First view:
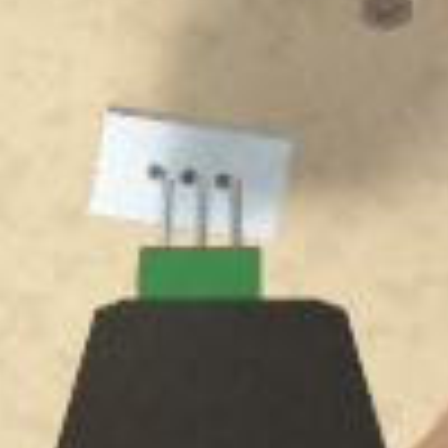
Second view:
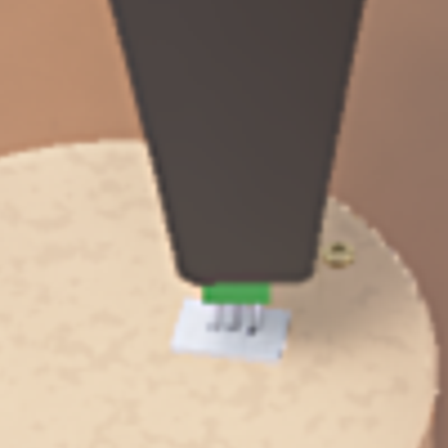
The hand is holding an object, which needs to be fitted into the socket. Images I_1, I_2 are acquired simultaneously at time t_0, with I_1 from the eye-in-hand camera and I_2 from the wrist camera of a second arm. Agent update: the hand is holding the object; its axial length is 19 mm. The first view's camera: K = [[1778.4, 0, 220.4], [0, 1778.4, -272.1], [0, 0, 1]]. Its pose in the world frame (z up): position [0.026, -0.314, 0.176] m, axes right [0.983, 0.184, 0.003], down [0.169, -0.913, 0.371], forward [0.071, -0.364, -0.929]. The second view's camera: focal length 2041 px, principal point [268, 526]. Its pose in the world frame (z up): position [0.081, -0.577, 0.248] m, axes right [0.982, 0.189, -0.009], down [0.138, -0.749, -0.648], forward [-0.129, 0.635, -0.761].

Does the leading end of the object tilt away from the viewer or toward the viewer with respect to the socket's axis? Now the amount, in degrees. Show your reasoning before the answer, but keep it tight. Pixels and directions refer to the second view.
Leading end at [237, 327]
10 mm back along its center line: [235, 282]
If it were straight, that would be at [236, 269]
The difference has a component of 11.0 px toward the viewer
At about 5.5 px/mm, that's 11.0 / 5.5 = 2.0 mm
Its rear end leans asin(2.0 / 10) = 12° that way, so its leading end points away from the viewer
Answer: away, 12 degrees

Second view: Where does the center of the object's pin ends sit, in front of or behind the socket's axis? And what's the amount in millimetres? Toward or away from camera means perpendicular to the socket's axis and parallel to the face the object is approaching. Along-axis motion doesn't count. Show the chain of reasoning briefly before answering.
The second view: leading end at [237, 327], socket at [231, 328]
The first view: leading end at [201, 181], socket at [190, 177]
Let g be the gap along the axis, d the offset away from the second view's camera, and s the offset to the right in the second view
s ≈ 0.8 mm
In the second view it looks 0.0 mm out along the axis: 0.72 g + 0.69 d = 0.0
In the first view it looks 0.3 mm out along the axis: 0.59 g - 0.81 d - 0.05 s = 0.3
Solving: g = 0.2 mm, d = -0.2 mm
Answer: in front, 0.2 mm

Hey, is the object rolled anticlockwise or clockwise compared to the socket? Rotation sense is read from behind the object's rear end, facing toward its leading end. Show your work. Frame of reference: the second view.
Across its leading end, its midline runs from [214, 328] to [261, 327]
Matched to the socket, that would run from [214, 324] to [260, 331]
So it's rolled about 10° anticlockwise
Answer: anticlockwise
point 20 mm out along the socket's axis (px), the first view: [185, 367]
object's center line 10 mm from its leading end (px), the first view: [200, 291]
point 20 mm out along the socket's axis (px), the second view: [227, 208]
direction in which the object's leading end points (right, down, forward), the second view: [0.01, 0.48, 0.88]
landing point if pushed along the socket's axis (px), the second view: [237, 329]
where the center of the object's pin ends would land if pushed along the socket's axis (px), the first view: [201, 179]
